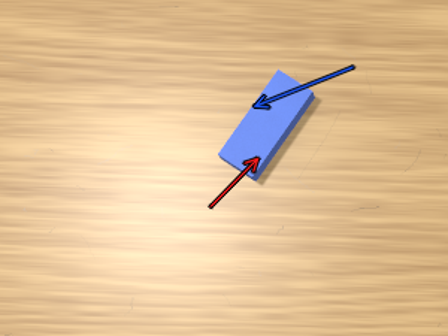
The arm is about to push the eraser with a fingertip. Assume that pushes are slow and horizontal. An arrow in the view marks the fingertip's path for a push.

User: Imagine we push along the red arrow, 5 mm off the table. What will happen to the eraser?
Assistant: It slides, and turns counterclockwise by about 5° (seen from above).
